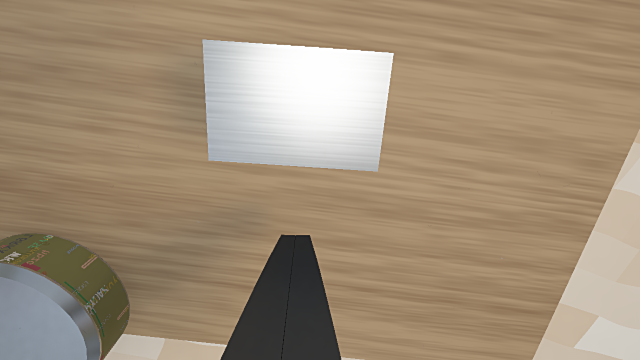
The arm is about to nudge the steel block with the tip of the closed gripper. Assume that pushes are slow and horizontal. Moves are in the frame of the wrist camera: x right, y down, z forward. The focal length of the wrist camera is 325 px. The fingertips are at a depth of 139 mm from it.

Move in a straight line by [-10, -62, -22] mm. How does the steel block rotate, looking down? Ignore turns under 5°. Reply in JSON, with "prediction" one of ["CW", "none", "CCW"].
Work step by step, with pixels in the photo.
The push goes from [296, 244] to [263, 84].
In the photo, it goes mostly up.
The center of mass is at [300, 101].
The push's line passes left of the center of mass.
Pushing up, left of the center of mass, turns it clockwise.
Answer: {"prediction": "CW"}
